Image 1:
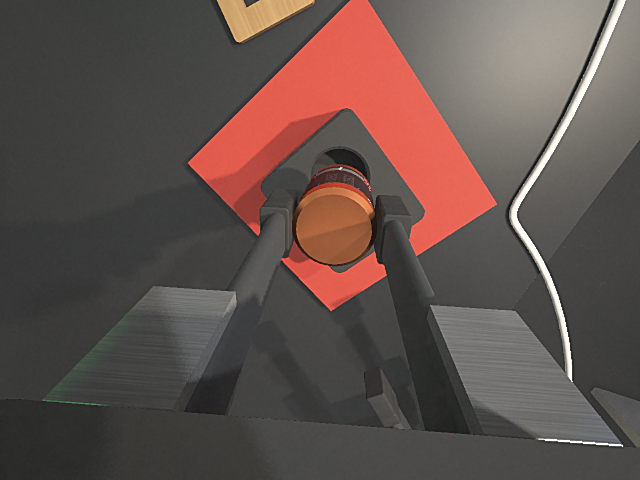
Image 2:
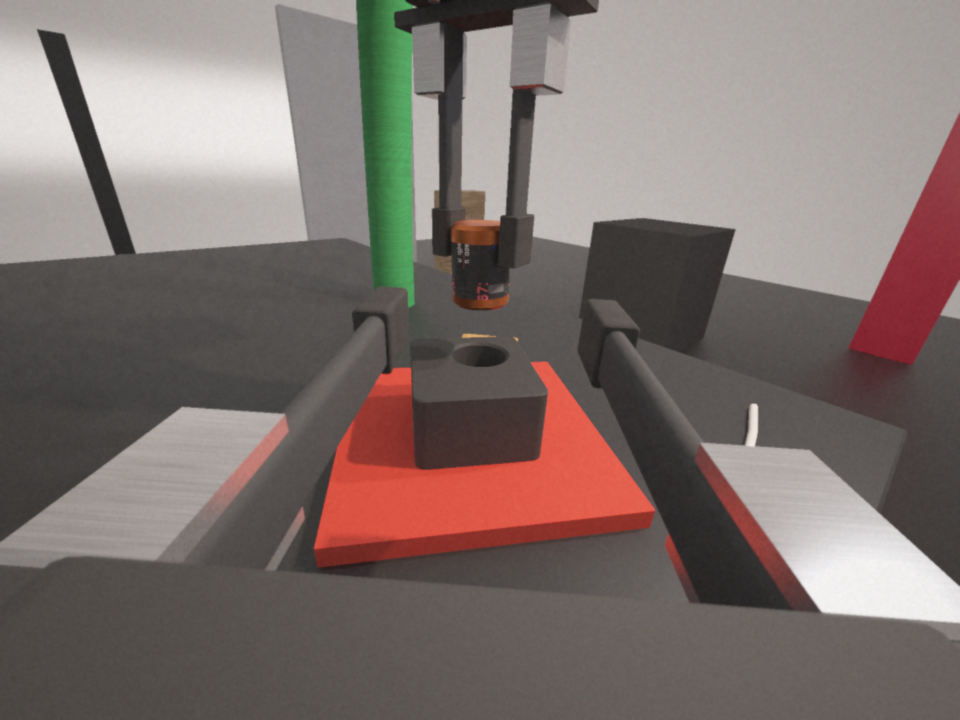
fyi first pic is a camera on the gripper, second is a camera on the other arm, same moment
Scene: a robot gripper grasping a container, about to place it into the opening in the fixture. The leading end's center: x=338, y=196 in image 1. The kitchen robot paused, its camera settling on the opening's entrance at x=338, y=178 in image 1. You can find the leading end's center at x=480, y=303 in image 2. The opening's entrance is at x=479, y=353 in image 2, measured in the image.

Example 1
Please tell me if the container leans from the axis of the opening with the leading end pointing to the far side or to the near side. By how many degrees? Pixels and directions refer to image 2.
0°
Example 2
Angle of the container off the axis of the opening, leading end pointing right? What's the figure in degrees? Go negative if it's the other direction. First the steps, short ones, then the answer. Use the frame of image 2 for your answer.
Leading end at x=480, y=303
30 mm back along its center line: x=480, y=248
If it were straight, that would be at x=482, y=248
The difference has a component of 2.0 px left
At about 1.89 px/mm, that's 2.0 / 1.89 = 1.1 mm
Its tail end leans asin(1.1 / 30) = 2° that way, so its leading end points right
Answer: 2
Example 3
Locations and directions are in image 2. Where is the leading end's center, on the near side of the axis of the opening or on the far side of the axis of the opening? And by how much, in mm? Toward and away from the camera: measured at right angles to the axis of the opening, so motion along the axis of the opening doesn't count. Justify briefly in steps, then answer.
Image 2: leading end at x=480, y=303, opening at x=479, y=353
Image 1: leading end at x=338, y=196, opening at x=338, y=178
Let g be the gap along the axis, d the offset away from image 2's camera, and s the offset to the right in image 2
s ≈ -0.4 mm
In image 2 it looks 28.4 mm out along the axis: 0.91 g + 0.42 d = 28.4
In image 1 it looks 8.3 mm out along the axis: 0.23 g - 0.85 d - 0.48 s = 8.3
Solving: g = 31.7 mm, d = -1.0 mm
Answer: 1.0 mm to the near side
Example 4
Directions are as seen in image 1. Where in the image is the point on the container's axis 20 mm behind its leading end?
x=336, y=210
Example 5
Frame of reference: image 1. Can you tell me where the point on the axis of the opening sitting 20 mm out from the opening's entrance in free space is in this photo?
x=338, y=187
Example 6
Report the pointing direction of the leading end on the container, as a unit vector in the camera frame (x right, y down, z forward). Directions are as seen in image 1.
[0.08, -0.43, 0.90]
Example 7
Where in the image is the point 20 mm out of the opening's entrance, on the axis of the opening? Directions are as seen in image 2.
x=480, y=322
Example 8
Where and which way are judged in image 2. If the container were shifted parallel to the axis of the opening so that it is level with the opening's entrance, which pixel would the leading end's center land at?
x=478, y=354
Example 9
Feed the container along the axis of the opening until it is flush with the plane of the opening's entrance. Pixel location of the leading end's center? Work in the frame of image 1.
x=339, y=180
